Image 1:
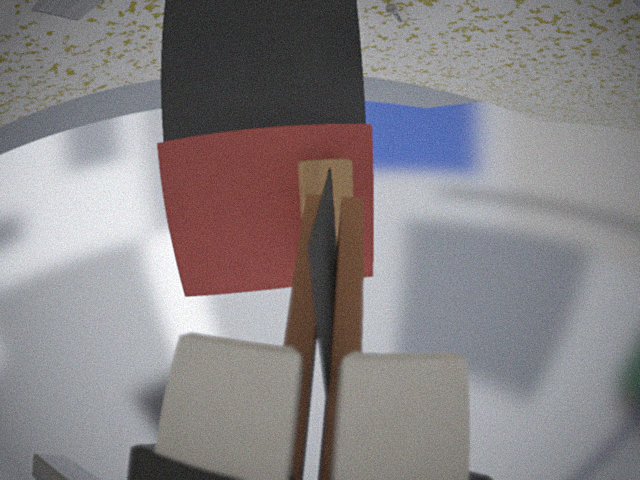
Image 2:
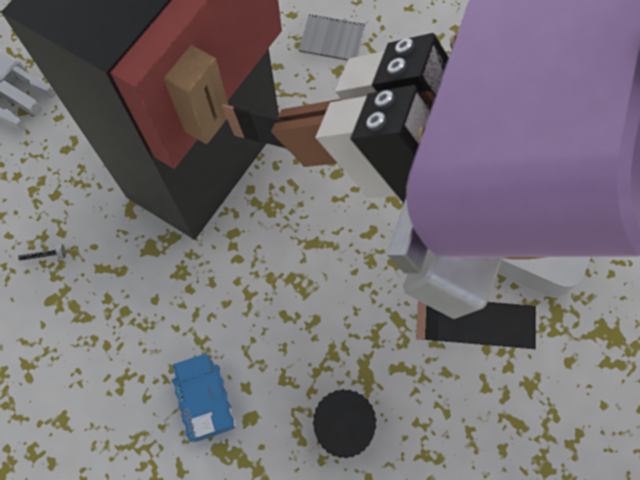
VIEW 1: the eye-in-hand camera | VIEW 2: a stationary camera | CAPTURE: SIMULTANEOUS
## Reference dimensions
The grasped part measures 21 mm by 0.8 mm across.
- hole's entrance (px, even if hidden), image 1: (329, 218)
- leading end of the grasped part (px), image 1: (333, 203)
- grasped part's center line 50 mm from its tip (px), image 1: (323, 310)
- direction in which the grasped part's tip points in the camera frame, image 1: [0.07, -0.37, 0.93]
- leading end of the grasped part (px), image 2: (228, 120)
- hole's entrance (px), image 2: (211, 103)
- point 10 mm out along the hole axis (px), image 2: (234, 117)
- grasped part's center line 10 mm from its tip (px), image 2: (255, 127)
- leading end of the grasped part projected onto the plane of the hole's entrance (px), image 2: (214, 112)
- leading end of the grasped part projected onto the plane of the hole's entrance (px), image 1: (328, 200)

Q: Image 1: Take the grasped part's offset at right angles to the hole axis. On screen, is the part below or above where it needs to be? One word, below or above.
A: above

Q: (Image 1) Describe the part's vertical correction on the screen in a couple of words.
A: Move it down

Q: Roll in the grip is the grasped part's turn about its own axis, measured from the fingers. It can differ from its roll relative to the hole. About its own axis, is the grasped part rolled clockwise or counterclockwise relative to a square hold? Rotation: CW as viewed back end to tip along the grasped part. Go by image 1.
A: counterclockwise

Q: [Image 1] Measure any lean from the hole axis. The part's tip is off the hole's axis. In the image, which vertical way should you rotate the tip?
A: Down

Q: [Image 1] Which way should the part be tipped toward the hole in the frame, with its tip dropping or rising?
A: dropping

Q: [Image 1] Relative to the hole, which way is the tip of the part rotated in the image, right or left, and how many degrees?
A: Right, 14 degrees

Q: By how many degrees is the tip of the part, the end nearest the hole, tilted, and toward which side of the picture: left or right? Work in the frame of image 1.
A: 14° to the right

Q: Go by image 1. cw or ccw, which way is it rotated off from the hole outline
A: ccw

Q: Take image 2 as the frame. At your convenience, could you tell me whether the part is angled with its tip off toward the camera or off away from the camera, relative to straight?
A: Toward

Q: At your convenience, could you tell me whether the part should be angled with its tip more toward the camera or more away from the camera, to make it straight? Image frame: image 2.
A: Away
